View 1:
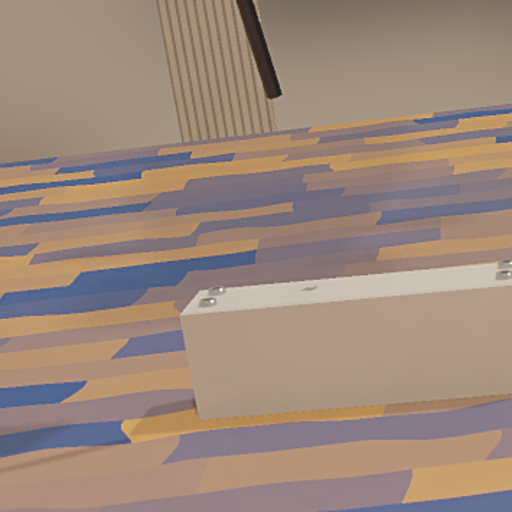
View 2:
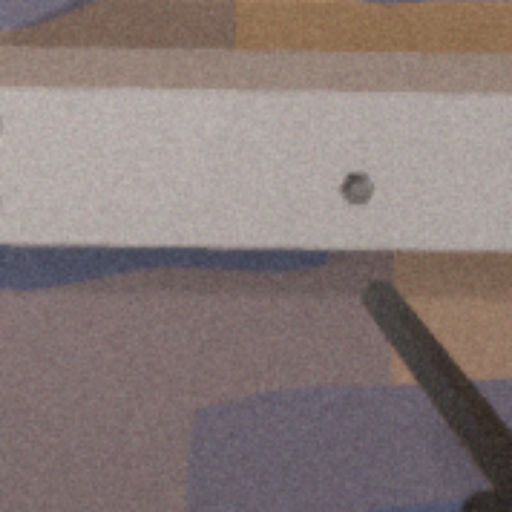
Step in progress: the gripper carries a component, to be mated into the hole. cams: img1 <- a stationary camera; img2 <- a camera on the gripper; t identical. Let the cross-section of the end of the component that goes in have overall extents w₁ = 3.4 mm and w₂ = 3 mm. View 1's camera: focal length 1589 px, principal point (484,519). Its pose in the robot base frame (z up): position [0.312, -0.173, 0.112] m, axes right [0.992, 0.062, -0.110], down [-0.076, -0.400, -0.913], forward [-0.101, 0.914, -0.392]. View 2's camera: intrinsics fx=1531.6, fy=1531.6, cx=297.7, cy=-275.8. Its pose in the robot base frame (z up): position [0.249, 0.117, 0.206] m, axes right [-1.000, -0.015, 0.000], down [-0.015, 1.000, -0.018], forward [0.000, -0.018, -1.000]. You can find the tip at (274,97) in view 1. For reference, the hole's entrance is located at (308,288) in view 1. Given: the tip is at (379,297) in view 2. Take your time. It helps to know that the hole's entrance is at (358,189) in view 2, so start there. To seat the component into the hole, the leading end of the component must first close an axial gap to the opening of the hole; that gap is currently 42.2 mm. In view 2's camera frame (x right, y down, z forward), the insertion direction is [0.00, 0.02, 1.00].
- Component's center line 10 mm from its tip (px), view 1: (260,50)
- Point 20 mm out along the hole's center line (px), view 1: (294,198)
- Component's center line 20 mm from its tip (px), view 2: (427,361)
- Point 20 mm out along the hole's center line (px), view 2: (366,244)
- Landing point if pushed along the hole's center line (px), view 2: (360,169)
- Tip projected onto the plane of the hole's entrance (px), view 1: (305,291)

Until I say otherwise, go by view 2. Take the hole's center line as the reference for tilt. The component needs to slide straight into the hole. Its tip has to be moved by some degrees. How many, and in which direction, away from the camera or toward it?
5 degrees, toward the camera.

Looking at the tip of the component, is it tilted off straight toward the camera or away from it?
Away

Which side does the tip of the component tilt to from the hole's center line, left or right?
Left

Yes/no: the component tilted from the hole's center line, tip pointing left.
Yes

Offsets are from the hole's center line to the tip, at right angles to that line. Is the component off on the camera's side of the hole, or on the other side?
the camera's side
